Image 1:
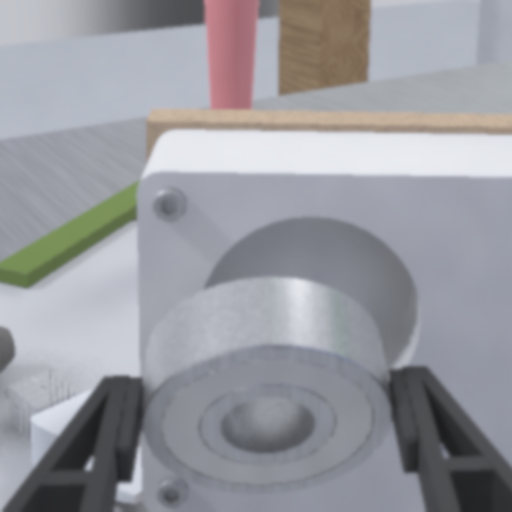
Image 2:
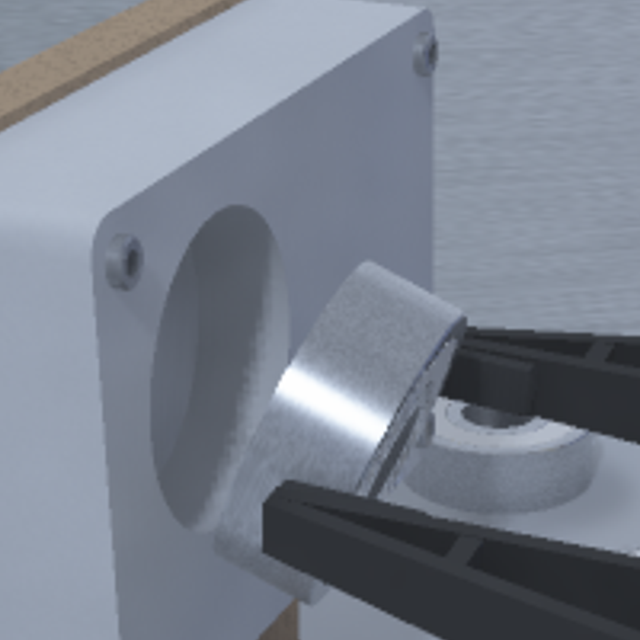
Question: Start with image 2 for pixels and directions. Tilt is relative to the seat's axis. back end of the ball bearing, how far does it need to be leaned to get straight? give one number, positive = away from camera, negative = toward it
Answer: -13°
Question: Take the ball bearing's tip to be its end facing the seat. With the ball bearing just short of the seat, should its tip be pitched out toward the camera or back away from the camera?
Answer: Back away from the camera
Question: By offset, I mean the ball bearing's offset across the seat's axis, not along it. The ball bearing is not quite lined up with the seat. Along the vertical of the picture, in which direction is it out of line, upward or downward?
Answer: Downward
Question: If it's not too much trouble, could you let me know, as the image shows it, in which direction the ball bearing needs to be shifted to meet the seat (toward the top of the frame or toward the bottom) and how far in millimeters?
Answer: Toward the top of the frame, 3.0 mm
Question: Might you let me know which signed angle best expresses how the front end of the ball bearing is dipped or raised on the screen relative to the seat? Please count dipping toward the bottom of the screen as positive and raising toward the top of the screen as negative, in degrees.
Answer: -19°
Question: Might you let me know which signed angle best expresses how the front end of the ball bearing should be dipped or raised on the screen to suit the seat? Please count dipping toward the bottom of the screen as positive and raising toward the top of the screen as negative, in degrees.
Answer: +19°
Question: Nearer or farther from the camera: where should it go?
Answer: farther
